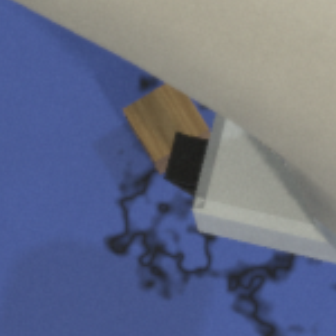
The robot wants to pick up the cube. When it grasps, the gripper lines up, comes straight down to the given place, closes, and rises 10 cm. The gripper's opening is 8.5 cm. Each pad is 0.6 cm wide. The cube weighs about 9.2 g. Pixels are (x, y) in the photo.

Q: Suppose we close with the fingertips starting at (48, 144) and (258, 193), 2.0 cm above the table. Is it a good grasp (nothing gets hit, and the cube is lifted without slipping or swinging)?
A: No.
